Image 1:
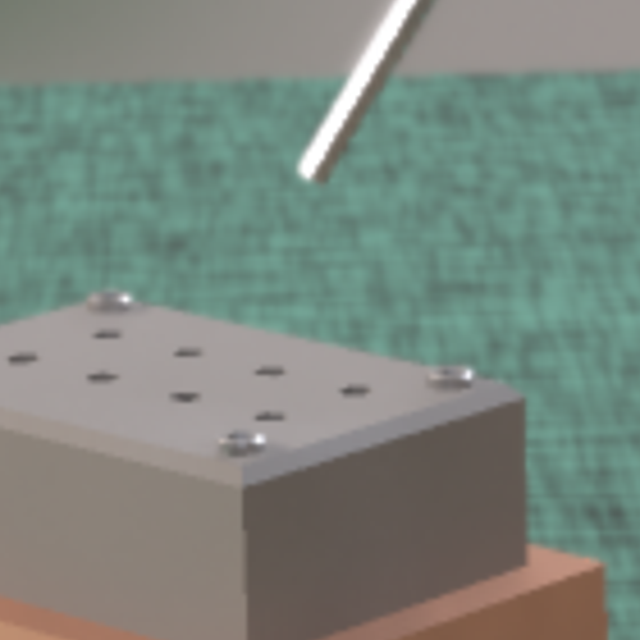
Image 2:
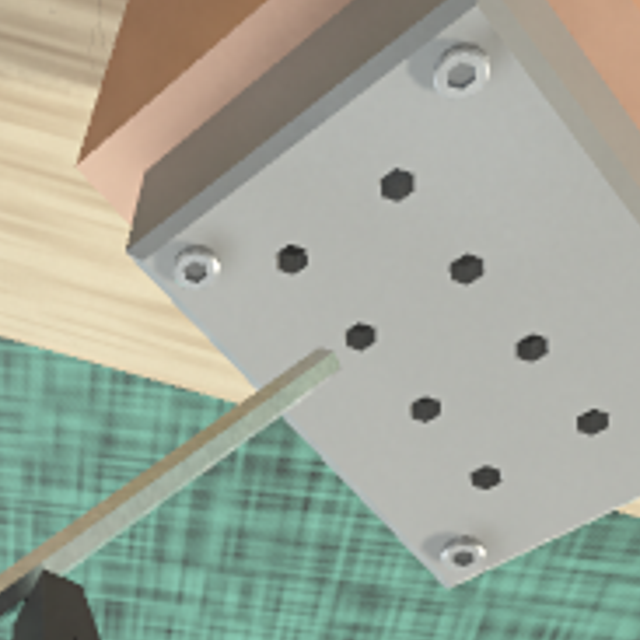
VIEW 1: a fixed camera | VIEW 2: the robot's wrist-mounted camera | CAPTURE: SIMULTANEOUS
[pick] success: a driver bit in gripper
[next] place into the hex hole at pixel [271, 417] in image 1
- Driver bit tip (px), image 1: (313, 177)
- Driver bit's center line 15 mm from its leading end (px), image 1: (390, 48)
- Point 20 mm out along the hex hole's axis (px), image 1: (264, 219)
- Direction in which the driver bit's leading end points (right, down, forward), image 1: [-0.52, 0.80, 0.32]
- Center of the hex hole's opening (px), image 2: (397, 185)
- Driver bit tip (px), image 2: (327, 361)
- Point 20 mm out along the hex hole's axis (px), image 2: (397, 296)
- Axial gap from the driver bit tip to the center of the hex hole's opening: 22.8 mm
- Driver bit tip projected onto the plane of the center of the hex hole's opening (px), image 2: (334, 233)
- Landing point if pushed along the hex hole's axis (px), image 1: (319, 400)

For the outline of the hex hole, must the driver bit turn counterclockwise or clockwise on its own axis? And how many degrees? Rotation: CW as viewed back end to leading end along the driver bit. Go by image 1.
Clockwise, 21.6 deg

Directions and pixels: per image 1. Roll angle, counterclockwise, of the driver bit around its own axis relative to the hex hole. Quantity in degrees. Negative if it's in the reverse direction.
21.6

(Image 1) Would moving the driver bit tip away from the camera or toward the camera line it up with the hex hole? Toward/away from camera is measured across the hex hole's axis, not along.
Toward

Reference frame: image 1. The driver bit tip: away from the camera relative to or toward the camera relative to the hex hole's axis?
Away

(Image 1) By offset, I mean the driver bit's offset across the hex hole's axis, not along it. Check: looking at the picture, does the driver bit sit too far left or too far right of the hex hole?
Too far right

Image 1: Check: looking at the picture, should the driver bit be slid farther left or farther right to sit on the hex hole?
Farther left

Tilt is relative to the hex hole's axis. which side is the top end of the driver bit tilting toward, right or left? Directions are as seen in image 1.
right

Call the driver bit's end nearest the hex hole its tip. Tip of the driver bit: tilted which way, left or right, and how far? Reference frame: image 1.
31.6° to the left

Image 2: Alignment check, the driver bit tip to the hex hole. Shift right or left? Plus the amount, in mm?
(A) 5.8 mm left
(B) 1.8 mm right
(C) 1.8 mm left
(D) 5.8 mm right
D

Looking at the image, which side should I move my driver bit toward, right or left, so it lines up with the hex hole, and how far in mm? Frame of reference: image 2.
Right, 5.8 mm
